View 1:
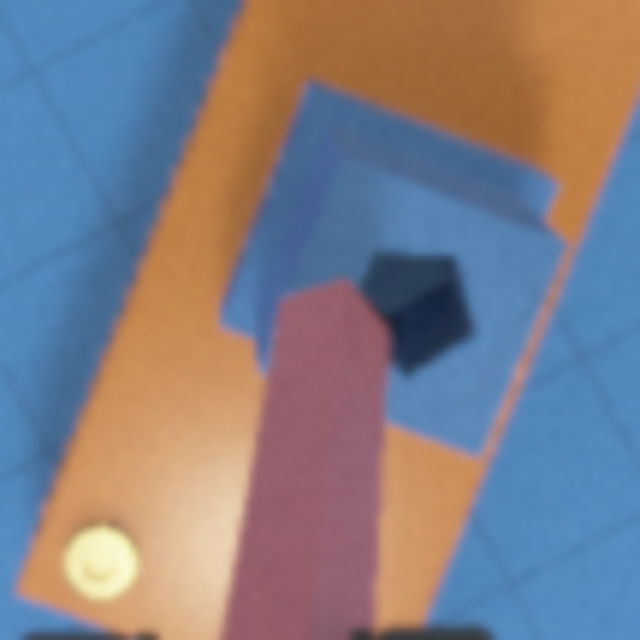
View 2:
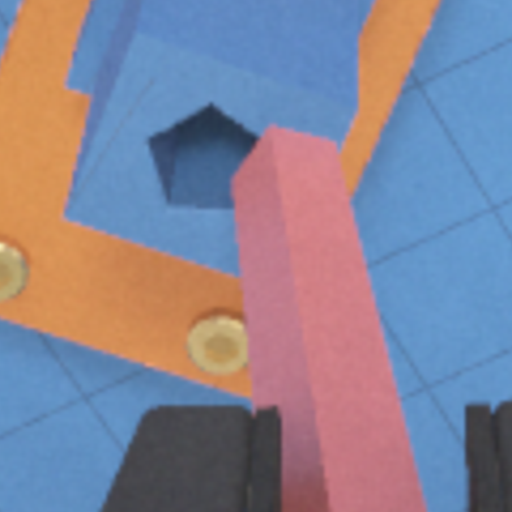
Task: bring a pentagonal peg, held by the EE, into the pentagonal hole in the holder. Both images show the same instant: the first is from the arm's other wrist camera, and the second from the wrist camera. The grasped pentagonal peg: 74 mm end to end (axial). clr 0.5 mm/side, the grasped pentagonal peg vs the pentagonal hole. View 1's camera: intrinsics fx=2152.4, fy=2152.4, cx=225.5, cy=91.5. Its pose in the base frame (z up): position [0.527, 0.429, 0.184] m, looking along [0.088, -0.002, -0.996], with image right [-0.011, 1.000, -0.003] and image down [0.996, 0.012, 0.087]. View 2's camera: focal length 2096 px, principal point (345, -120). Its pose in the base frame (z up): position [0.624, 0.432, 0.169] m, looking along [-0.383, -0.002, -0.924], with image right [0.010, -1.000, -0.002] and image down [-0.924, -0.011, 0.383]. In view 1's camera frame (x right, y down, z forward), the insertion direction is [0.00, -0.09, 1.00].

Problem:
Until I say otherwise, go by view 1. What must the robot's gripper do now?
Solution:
Swing the pentagonal peg's rear end 5° to the right and 11° toward the top of the picture, pivoting on its tip. Roll it 23° clockwise, as seen from its rear end. Move the pentagonal peg 5 mm to the right and 1 mm toward the top of the picture. Then slide it straight in.
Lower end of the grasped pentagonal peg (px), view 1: (329, 331)
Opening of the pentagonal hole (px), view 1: (412, 309)
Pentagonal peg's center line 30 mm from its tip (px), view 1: (302, 561)
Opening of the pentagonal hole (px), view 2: (208, 164)
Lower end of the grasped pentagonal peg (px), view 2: (289, 176)
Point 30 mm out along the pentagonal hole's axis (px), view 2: (173, 448)
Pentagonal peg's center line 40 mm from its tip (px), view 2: (339, 464)
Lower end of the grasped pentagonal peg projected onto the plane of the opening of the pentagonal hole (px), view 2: (290, 153)
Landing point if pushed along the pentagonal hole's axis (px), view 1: (327, 322)
